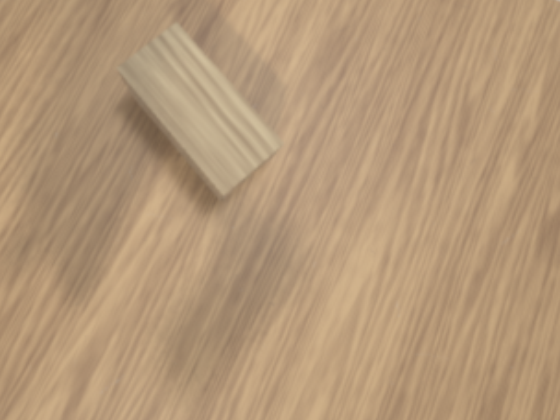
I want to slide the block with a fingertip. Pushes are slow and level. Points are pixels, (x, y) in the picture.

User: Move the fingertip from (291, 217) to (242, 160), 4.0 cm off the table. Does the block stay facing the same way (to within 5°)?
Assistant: Yes.
